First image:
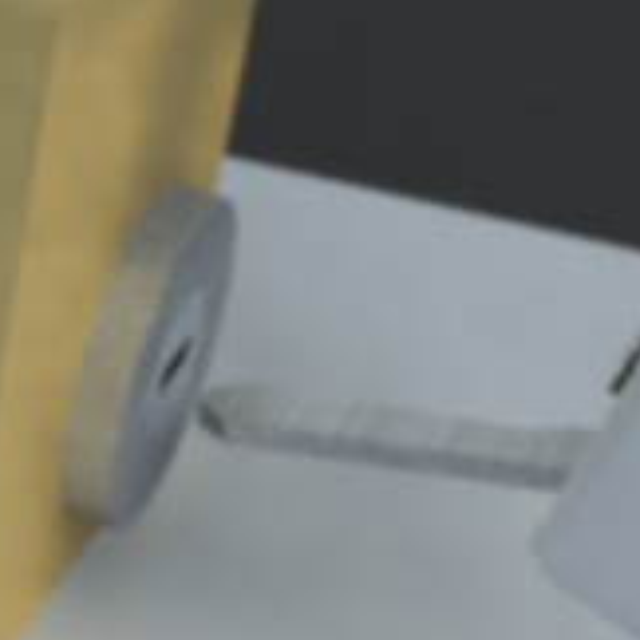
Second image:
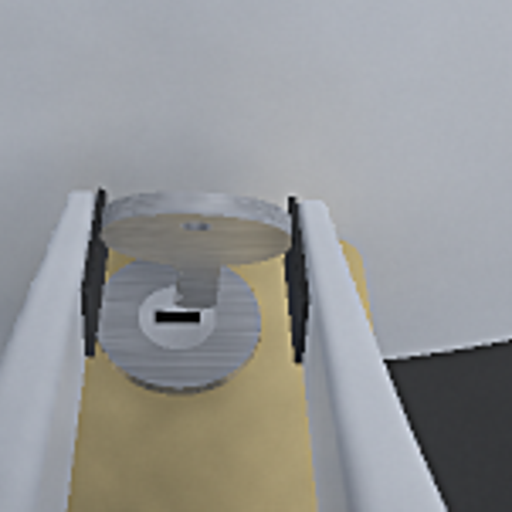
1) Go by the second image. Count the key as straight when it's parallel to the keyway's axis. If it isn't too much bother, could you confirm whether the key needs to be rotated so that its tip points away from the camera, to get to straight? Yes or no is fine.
No

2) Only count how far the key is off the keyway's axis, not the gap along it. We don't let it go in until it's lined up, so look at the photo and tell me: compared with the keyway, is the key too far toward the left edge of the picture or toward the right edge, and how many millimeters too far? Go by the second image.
Toward the right edge, 2.9 mm

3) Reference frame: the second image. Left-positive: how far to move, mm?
2.9 mm

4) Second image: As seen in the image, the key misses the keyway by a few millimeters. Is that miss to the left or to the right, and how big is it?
To the right, 2.9 mm

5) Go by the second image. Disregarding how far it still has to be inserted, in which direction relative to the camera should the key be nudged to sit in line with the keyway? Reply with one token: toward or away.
toward
